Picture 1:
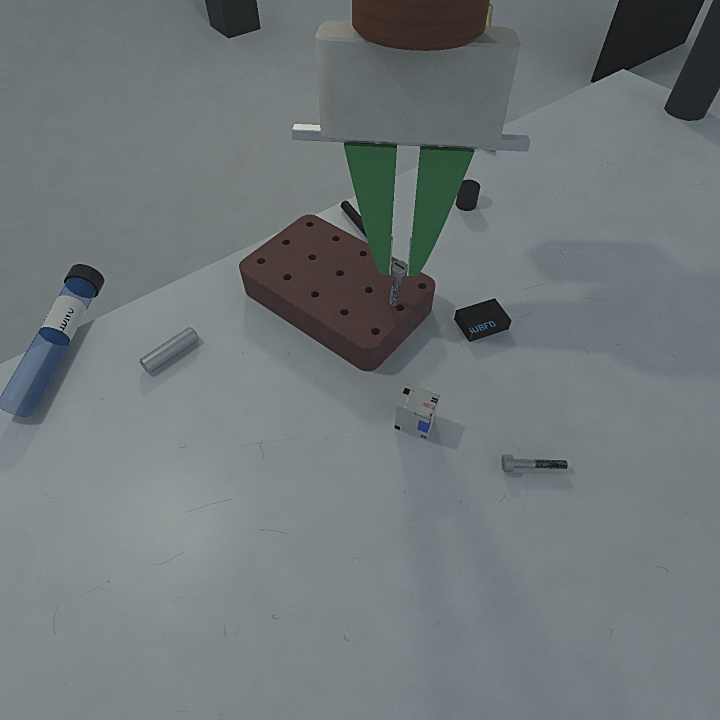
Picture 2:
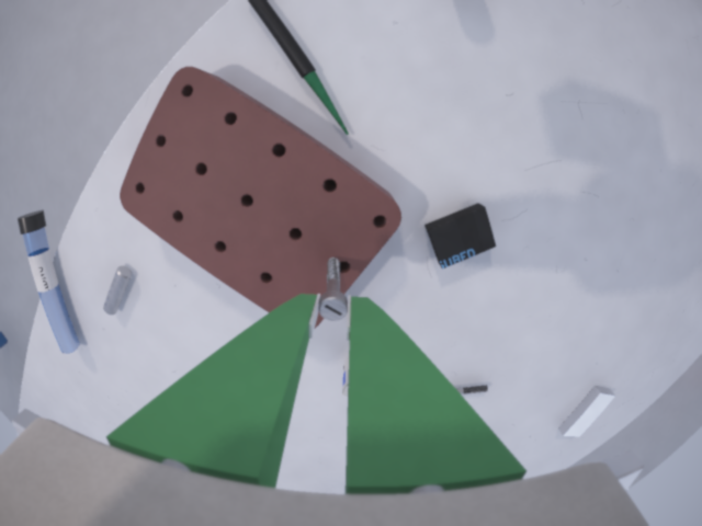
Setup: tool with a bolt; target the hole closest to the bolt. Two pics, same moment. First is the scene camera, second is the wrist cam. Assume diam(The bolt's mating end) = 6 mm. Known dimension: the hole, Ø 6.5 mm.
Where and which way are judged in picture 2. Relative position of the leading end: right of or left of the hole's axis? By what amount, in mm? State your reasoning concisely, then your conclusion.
Leading end at (333, 262), hole at (343, 267)
Gap along the axis ≈ 1.6 mm
Pushed straight in, it lands at (333, 261)
Its miss has a component of 10.9 px left
Scale that way ≈ 1.97 px/mm
Offset = 10.9 / 1.97 = 5.5 mm
Final answer: left, 5.5 mm
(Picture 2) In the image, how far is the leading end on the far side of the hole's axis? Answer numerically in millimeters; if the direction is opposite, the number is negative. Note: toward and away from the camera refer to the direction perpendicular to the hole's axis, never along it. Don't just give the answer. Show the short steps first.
Picture 2: leading end at (333, 262), hole at (343, 267)
Picture 1: leading end at (393, 302), hole at (399, 307)
Let g be the gap along the axis, d the offset away from picture 2's camera, and s the offset to the right in picture 2
s ≈ -5.5 mm
In picture 2 it looks -1.9 mm out along the axis: 0.38 g + 0.92 d + 0.04 s = -1.9
In picture 1 it looks 3.3 mm out along the axis: 0.67 g - 0.74 d - 0.05 s = 3.3
Solving: g = 1.7 mm, d = -2.5 mm
Final answer: -2.5
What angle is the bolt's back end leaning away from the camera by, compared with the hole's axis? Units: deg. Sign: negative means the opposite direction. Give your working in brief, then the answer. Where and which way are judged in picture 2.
Leading end at (333, 262)
30 mm back along its center line: (333, 294)
If it were straight, that would be at (328, 289)
The difference has a component of 5.1 px away from the camera
At about 2.13 px/mm, that's 5.1 / 2.13 = 2.4 mm
Its back end leans asin(2.4 / 30) = 5° that way, so its leading end points toward the camera
Final answer: 5
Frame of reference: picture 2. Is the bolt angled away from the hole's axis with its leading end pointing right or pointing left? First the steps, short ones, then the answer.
Leading end at (333, 262)
30 mm back along its center line: (333, 294)
If it were straight, that would be at (328, 289)
The difference has a component of 5.2 px right
At about 2.4 px/mm, that's 5.2 / 2.4 = 2.2 mm
Its back end leans asin(2.2 / 30) = 4° that way, so its leading end points left
Final answer: left
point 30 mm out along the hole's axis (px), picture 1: (402, 278)
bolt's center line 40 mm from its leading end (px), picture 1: (399, 267)
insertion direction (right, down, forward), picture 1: [0.00, 0.59, 0.81]
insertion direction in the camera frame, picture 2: [0.01, -0.37, 0.93]
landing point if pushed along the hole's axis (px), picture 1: (393, 304)
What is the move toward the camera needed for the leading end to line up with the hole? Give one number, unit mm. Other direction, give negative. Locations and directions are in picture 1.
3.0
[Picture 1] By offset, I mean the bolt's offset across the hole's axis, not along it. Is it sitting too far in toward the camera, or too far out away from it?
Too far out away from it
